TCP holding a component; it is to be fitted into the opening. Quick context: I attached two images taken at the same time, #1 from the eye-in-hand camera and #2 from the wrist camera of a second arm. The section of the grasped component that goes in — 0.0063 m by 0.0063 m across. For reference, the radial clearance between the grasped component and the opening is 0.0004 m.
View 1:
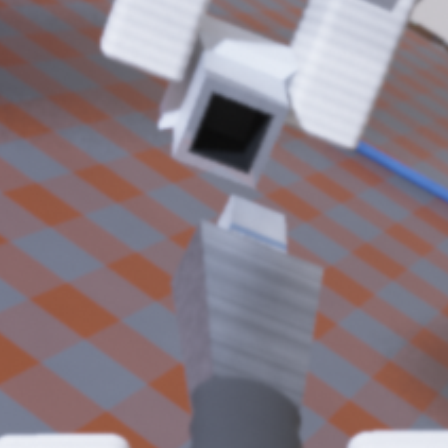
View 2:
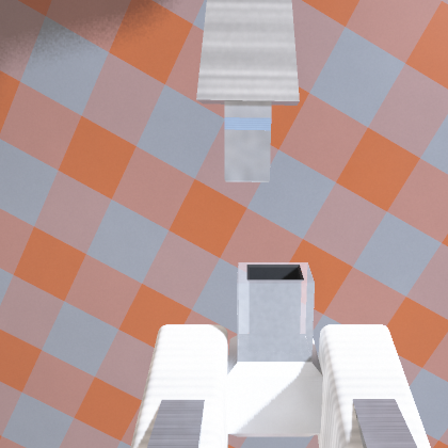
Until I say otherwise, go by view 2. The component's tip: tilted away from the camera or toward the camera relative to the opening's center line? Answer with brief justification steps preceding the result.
Tip at [247, 180]
20 mm back along its center line: [249, 30]
If it were straight, that would be at [247, 29]
The difference has a component of 1.2 px away from the camera
At about 0.8 px/mm, that's 1.2 / 0.8 = 1.5 mm
Its tail end leans asin(1.5 / 20) = 4° that way, so its tip points toward the camera
So: Toward

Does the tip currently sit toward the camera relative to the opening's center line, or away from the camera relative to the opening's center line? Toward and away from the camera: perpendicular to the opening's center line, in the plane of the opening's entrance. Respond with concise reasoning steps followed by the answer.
View 2: tip at [247, 180], opening at [274, 271]
View 1: tip at [246, 227], opening at [230, 133]
Let g be the gap along the axis, d the offset away from view 2's camera, and s the offset to the right in view 2
s ≈ -3.9 mm
In view 2 it looks 13.2 mm out along the axis: 0.96 g + 0.28 d + 0.01 s = 13.2
In view 1 it looks 10.3 mm out along the axis: 0.33 g + 0.83 d - 0.45 s = 10.3
Solving: g = 12.2 mm, d = 5.4 mm
So: Away

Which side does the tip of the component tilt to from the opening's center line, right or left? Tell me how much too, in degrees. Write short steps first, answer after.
Tip at [247, 180]
20 mm back along its center line: [249, 30]
If it were straight, that would be at [247, 29]
The difference has a component of 1.9 px right
At about 7.41 px/mm, that's 1.9 / 7.41 = 0.3 mm
Its tail end leans asin(0.3 / 20) = 1° that way, so its tip points left
So: Left, 1 degree

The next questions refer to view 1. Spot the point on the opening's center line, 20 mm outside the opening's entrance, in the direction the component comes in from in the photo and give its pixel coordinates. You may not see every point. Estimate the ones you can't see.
[237, 198]

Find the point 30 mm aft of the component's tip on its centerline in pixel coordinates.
[246, 380]

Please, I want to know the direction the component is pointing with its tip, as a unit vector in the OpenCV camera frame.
[0.02, -0.58, 0.81]

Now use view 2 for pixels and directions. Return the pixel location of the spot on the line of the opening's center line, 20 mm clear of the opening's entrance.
[276, 126]

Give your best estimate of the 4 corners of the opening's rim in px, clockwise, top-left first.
[249, 265], [297, 265], [301, 279], [249, 279]

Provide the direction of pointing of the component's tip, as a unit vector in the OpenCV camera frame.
[-0.02, 0.96, 0.26]

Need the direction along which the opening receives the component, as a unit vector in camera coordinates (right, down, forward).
[0.00, 0.94, 0.34]

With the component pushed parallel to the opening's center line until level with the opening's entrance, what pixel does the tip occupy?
[248, 261]

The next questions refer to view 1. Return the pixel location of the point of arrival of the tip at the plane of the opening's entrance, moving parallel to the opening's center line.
[242, 187]
